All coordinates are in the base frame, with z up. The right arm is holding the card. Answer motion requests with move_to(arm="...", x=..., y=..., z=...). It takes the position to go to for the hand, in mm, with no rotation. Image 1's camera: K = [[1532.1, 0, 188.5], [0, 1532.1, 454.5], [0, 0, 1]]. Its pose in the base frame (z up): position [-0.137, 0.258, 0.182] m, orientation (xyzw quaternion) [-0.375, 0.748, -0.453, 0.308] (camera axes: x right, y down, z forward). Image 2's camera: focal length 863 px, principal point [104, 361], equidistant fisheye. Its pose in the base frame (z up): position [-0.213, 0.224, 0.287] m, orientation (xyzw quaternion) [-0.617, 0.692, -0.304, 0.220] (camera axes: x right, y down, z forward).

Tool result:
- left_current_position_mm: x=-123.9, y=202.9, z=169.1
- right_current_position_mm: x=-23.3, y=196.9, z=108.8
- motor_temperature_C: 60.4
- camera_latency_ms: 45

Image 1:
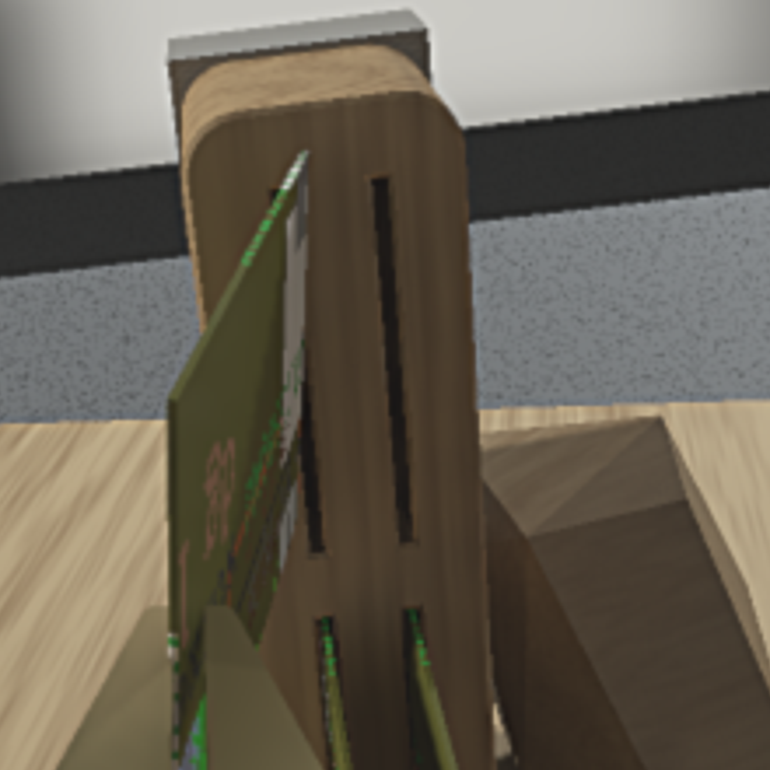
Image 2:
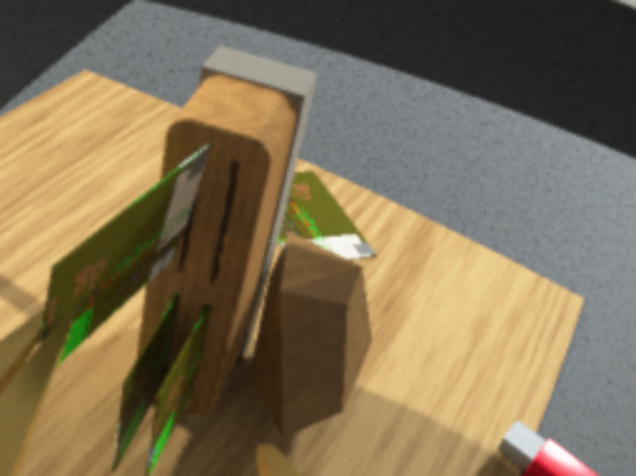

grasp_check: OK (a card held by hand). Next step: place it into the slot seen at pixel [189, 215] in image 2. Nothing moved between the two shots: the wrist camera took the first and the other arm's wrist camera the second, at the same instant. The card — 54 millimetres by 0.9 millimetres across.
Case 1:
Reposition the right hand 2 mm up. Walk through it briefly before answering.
Now at x=-23.3, y=196.9, z=108.8
Move by x=0.0, y=0.0, z=2.0
x: -23.3 + 0.0 = -23.3
y: 196.9 + 0.0 = 196.9
z: 108.8 + 2.0 = 110.8
=> move_to(arm="right", x=-23.3, y=196.9, z=110.8)

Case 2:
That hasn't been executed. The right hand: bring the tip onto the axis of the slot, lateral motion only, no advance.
move_to(arm="right", x=-23.1, y=197.3, z=102.7)
